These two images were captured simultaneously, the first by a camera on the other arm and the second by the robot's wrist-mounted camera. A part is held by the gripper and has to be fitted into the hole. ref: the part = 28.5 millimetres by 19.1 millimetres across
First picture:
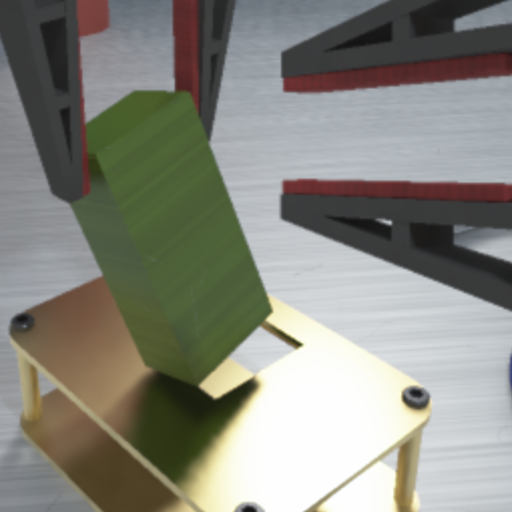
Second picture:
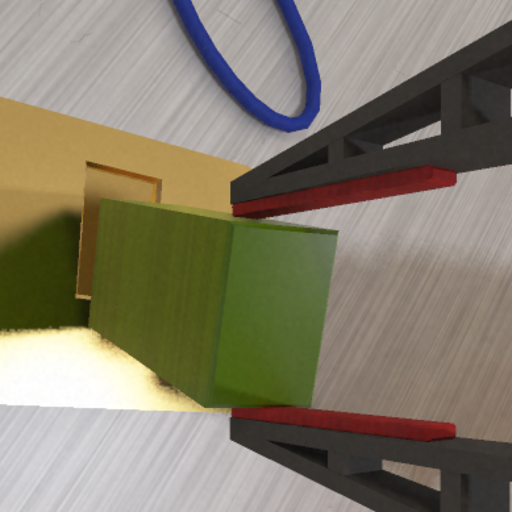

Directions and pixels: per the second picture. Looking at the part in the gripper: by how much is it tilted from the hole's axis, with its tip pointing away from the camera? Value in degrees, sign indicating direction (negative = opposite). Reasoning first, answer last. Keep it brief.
Tip at [133, 265]
50 mm back along its center line: [236, 305]
If it were straight, that would be at [300, 244]
The difference has a component of 59.5 px towards the camera
At about 4.25 px/mm, that's 59.5 / 4.25 = 14.0 mm
Its back end leans asin(14.0 / 50) = 16° that way, so its tip points away from the camera
So: 16
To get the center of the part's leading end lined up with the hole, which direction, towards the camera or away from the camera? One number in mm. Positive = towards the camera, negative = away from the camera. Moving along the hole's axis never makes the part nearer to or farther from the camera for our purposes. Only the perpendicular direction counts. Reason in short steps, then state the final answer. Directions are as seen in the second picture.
The second picture: tip at [133, 265], hole at [120, 236]
The first picture: tip at [210, 341], hole at [232, 350]
Let g be the gap along the axis, d the offset away from the second picture's camera, and s the offset downward in the second picture
s ≈ 6.9 mm
In the second picture it looks 1.8 mm out along the axis: 0.57 g + 0.82 d - 0.03 s = 1.8
In the first picture it looks 2.0 mm out along the axis: 0.79 g - 0.31 d - 0.52 s = 2.0
Solving: g = 6.3 mm, d = -1.9 mm
So: -1.9
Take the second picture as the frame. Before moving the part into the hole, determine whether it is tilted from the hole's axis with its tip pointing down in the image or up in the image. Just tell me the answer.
up
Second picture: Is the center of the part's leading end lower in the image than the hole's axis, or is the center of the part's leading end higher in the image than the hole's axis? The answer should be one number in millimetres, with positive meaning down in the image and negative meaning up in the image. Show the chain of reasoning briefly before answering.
Tip at [133, 265], hole at [120, 236]
Gap along the axis ≈ 6.3 mm
Pushed straight in, it lands at [118, 267]
Its miss has a component of 29.9 px down in the image
Scale that way ≈ 4.33 px/mm
Offset = 29.9 / 4.33 = 6.9 mm
So: 6.9
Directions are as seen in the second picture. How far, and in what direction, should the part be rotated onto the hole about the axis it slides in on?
5 degrees clockwise
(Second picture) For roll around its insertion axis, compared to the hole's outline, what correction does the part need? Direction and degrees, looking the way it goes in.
Clockwise 5°
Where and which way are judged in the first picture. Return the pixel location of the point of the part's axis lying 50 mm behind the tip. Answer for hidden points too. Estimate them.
[137, 168]
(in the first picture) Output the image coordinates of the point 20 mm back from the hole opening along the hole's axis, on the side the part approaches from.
[232, 283]
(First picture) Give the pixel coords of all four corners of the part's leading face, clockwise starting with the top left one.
[150, 367], [220, 301], [270, 315], [198, 386]
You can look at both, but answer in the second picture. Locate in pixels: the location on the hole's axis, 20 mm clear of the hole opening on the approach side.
[173, 226]
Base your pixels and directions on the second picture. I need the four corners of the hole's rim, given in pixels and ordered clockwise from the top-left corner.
[88, 165], [159, 182], [150, 303], [79, 294]
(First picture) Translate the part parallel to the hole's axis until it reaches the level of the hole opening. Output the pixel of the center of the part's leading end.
[210, 361]
